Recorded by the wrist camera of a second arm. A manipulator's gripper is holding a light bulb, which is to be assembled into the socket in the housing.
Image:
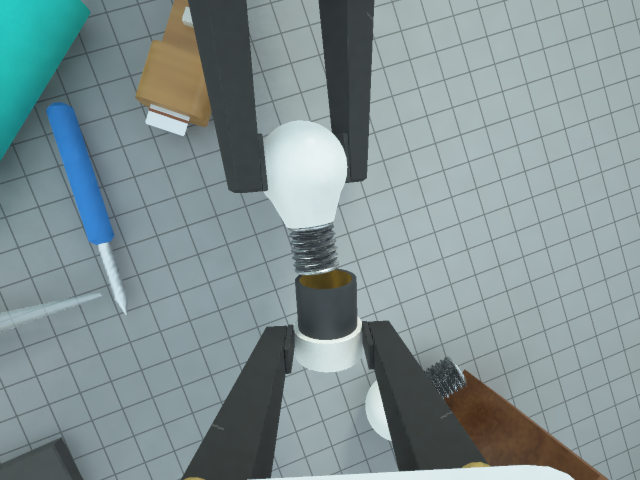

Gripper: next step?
Swing the light bulb's tail end 5.4° right and 3.5° closer to the camera, pivoting on its leading end. Shift the light bulb 2 mm right and 3 mm closer to the camera. Then push it straight in.
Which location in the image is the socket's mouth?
(325, 278)
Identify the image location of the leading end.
(317, 268)
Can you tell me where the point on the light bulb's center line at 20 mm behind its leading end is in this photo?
(307, 202)
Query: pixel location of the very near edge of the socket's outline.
(326, 289)
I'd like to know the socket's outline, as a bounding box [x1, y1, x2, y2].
[299, 269, 352, 289]
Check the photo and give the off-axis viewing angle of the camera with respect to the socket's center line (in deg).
68.5
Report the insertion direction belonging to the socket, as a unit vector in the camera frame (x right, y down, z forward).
[0.04, 0.96, 0.27]
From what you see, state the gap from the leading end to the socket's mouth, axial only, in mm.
2
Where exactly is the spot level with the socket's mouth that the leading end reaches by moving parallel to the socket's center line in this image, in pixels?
(317, 275)
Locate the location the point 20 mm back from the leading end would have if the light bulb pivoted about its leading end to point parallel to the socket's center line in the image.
(313, 202)
